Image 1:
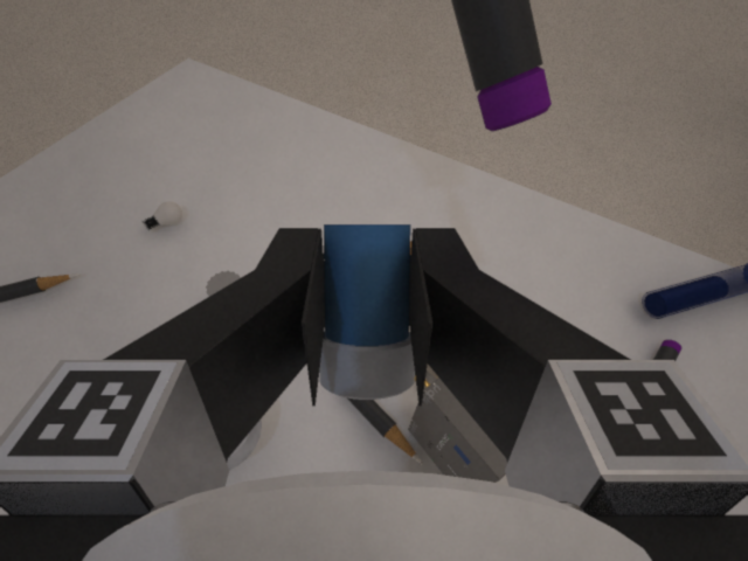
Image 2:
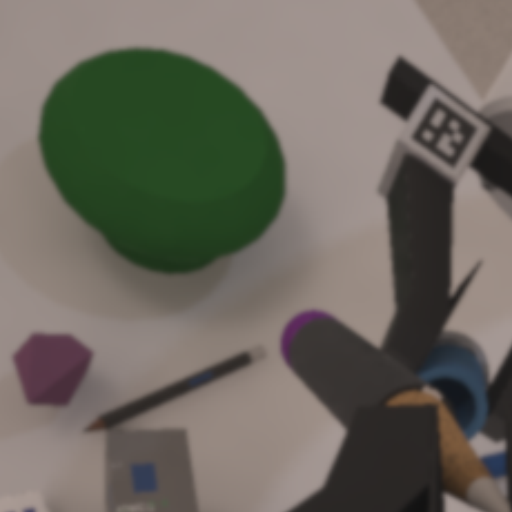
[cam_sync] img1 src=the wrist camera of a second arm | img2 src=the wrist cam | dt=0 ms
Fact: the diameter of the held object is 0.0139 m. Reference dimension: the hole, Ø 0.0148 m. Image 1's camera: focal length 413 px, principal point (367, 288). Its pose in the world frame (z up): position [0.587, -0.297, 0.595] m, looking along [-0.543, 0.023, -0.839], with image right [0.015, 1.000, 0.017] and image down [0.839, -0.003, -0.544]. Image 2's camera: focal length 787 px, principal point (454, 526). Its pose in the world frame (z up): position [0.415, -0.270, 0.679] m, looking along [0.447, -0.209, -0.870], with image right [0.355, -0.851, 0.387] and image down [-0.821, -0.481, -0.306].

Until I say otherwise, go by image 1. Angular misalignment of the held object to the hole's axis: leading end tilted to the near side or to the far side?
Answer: Far side
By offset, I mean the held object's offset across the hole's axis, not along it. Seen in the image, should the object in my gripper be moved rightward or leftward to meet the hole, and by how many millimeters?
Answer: Leftward, 33.0 mm
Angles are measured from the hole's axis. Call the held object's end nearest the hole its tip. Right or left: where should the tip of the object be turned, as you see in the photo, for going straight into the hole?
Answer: left
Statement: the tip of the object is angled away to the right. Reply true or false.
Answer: true
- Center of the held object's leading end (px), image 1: (518, 120)
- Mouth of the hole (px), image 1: (367, 224)
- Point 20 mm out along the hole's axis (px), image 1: (367, 134)
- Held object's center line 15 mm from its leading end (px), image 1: (500, 48)
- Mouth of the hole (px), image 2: (445, 408)
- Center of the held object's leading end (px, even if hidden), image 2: (313, 343)
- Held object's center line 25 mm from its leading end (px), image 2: (348, 374)
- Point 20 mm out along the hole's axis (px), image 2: (443, 434)
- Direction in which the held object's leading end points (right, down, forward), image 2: [-0.40, -0.41, 0.82]
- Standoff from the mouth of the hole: 2.24 cm
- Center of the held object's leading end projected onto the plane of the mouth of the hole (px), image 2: (329, 324)
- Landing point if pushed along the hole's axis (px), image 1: (513, 224)
